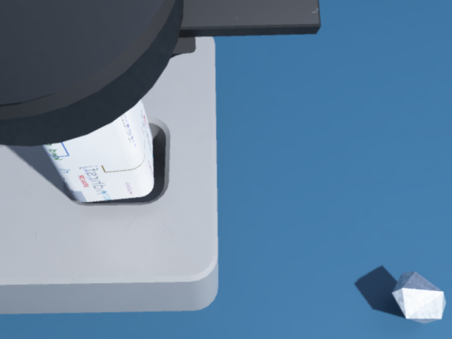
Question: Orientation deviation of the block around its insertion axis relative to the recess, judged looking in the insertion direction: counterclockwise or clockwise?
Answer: counterclockwise

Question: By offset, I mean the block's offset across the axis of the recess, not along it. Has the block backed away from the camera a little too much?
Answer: No

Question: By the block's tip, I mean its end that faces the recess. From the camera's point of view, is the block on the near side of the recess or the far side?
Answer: The near side.

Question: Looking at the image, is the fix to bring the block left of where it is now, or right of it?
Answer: The fix is to bring it right.

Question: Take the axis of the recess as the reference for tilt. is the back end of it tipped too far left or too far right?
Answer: left
